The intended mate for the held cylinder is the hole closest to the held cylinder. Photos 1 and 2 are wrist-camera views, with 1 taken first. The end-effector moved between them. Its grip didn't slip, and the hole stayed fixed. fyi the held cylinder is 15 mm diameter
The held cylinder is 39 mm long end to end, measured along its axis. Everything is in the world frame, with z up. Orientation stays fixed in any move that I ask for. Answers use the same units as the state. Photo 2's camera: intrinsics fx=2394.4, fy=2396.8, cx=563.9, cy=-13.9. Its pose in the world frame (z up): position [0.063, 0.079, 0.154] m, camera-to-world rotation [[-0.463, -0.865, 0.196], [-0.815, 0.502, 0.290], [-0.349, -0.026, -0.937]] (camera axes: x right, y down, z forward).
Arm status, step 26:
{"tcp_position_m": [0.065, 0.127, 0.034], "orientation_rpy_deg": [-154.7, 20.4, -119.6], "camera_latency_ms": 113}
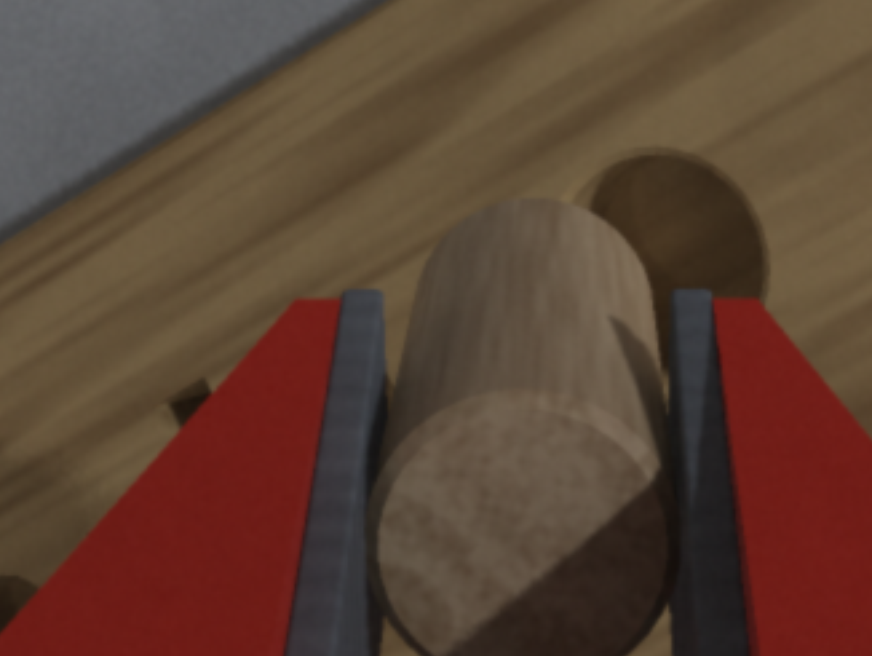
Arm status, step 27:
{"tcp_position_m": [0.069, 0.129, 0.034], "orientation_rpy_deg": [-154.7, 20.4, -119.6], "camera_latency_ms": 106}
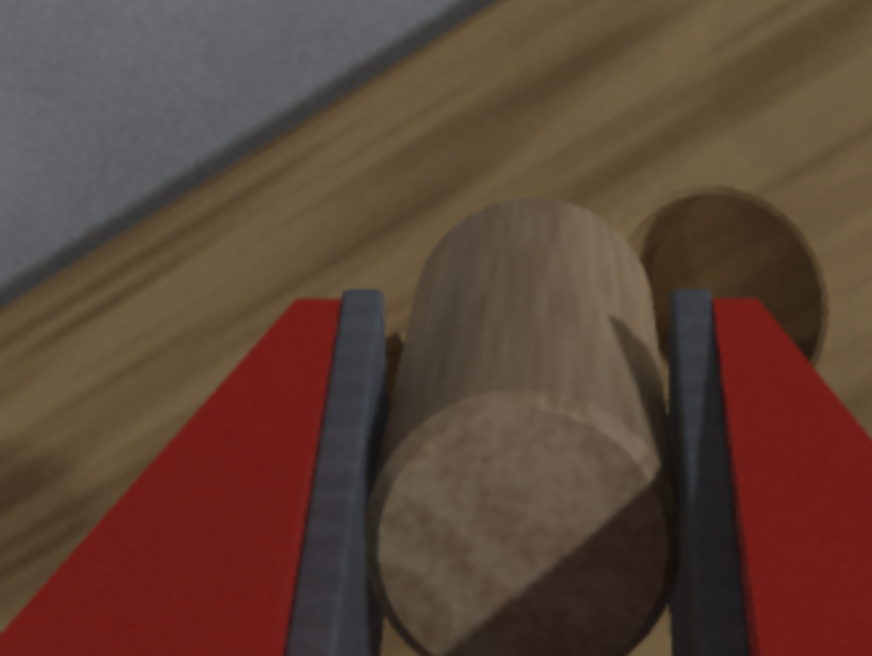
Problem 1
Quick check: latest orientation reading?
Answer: [-154.7, 20.4, -119.6]
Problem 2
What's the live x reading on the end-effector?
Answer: 0.069
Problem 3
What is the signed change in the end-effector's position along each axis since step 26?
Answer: [0.004, 0.002, 0.000]
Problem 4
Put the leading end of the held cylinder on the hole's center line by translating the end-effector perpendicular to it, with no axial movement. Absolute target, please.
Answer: [0.066, 0.128, 0.034]
